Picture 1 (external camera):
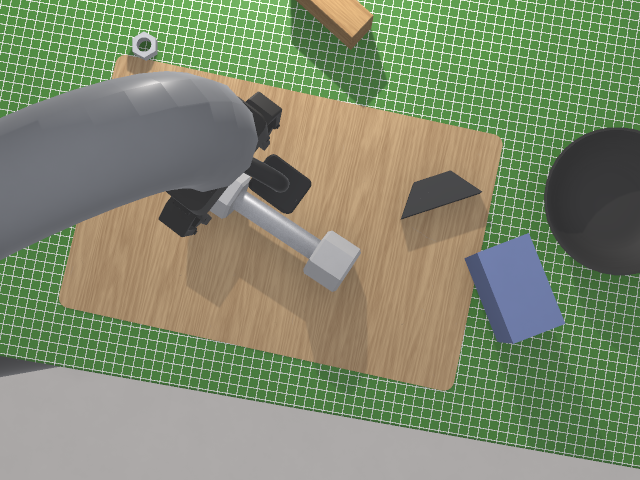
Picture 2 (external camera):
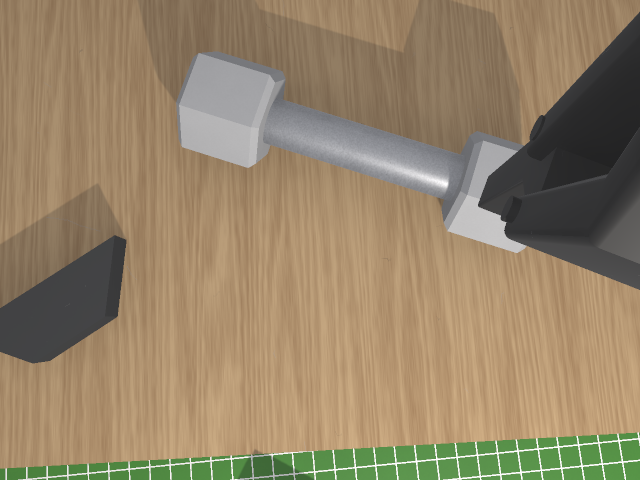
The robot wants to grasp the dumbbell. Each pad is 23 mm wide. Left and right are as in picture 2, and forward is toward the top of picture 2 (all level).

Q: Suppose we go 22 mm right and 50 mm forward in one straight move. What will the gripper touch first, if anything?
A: Nothing
